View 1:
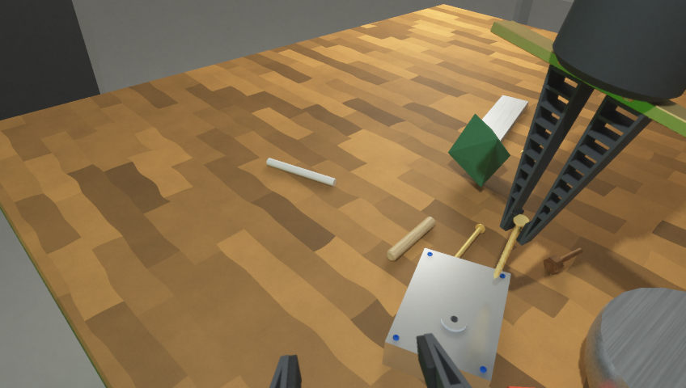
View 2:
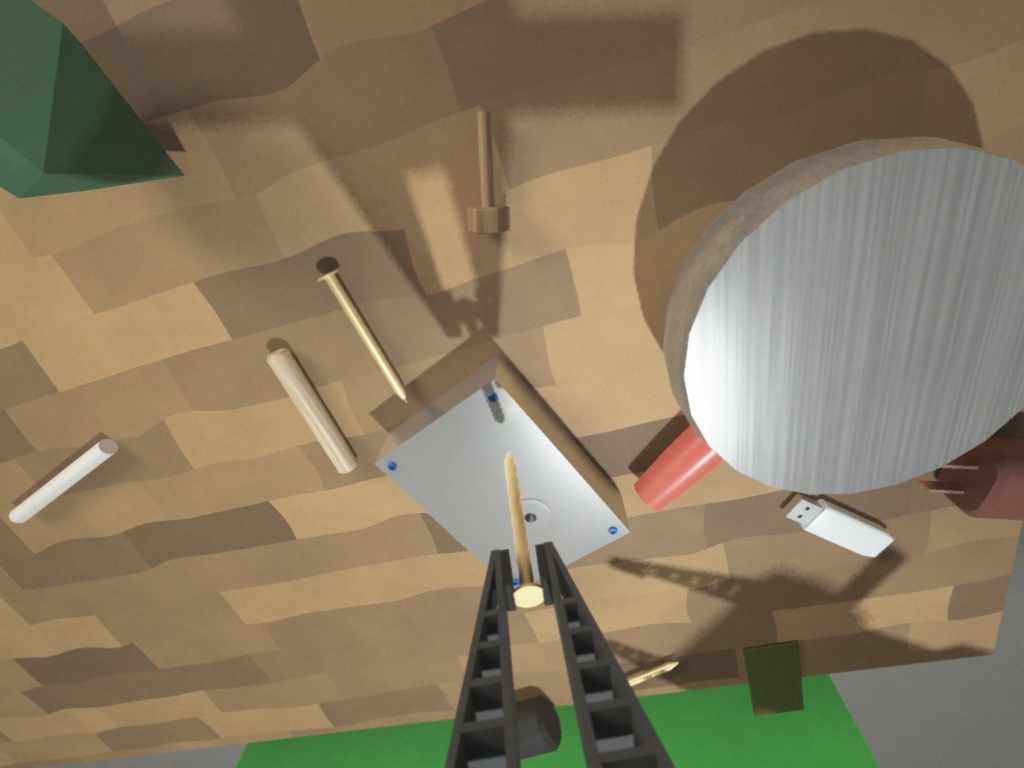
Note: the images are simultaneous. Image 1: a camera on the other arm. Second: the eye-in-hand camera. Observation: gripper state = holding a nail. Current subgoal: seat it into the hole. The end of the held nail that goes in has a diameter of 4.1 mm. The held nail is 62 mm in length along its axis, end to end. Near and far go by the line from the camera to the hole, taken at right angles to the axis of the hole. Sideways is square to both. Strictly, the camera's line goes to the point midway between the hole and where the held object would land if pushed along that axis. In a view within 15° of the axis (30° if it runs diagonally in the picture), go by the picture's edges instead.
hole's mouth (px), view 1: (454, 319)
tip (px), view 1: (494, 278)
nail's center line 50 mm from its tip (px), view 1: (515, 232)
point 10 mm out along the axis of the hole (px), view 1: (456, 309)
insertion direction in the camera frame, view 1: [-0.03, 0.81, 0.59]
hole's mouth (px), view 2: (530, 517)
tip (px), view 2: (508, 452)
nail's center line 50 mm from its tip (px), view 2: (523, 561)
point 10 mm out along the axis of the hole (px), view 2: (530, 534)
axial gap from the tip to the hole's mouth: 9.8 mm
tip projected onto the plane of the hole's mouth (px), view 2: (509, 437)
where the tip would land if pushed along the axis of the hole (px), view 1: (491, 288)
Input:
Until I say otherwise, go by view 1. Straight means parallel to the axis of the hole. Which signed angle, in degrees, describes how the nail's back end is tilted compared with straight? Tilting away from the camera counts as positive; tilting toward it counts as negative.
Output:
-9°
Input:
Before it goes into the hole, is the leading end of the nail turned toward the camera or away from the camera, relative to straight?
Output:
away
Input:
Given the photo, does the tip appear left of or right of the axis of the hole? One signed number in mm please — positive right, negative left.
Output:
17.4
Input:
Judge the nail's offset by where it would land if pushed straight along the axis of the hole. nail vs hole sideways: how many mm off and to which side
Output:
17.4 mm, right
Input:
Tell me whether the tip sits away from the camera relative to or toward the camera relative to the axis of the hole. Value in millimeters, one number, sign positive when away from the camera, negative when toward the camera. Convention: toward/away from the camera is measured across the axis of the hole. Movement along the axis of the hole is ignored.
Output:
37.8
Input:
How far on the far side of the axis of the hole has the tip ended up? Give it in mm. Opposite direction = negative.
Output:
37.8
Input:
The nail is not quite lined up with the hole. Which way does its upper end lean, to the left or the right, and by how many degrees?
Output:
To the right, 4°
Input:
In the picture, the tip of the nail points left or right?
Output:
left
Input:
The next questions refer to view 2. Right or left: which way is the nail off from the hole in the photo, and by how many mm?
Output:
Left, 10.3 mm
